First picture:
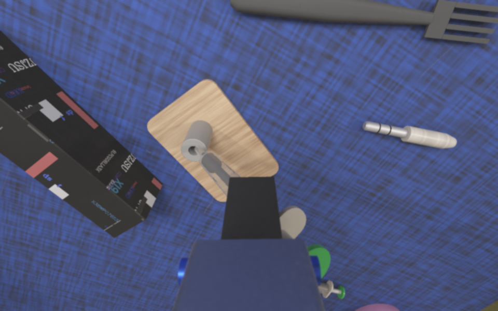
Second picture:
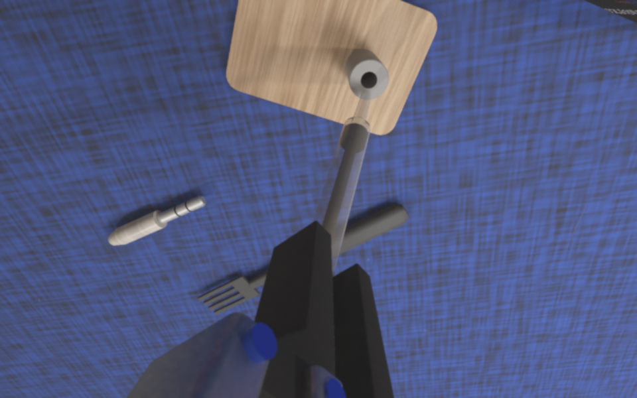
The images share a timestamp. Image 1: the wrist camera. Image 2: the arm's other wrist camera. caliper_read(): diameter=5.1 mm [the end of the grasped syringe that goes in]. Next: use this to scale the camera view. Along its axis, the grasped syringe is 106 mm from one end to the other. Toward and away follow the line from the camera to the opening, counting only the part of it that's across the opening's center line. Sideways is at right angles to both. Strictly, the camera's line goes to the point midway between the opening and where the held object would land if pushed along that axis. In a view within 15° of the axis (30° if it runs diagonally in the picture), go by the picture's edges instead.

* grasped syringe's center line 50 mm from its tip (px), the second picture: (338, 194)
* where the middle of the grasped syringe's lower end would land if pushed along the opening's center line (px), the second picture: (366, 91)
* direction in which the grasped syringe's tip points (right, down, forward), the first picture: [-0.44, -0.30, 0.85]
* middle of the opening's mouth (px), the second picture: (369, 80)
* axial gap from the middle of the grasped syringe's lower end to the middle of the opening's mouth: 3.0 mm
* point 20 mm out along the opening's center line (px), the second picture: (375, 92)
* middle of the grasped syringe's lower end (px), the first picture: (198, 148)
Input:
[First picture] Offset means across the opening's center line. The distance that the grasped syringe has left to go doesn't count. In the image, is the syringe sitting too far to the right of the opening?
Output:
Yes
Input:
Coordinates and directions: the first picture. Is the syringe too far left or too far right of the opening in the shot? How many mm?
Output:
Right, 1.9 mm
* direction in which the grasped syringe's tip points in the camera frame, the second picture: [0.25, -0.79, 0.56]
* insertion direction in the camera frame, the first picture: [0.00, -0.50, 0.86]
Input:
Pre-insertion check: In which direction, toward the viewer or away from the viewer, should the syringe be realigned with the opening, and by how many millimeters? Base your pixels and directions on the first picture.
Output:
Away from the viewer, 4.1 mm
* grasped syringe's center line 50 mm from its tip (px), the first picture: (229, 182)
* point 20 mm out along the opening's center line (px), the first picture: (186, 169)
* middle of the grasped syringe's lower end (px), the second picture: (366, 93)
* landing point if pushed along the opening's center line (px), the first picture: (198, 146)
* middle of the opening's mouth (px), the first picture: (193, 150)
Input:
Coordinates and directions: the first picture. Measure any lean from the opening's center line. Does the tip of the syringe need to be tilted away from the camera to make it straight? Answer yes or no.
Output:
no
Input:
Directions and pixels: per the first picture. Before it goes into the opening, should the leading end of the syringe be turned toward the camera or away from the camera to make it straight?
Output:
toward
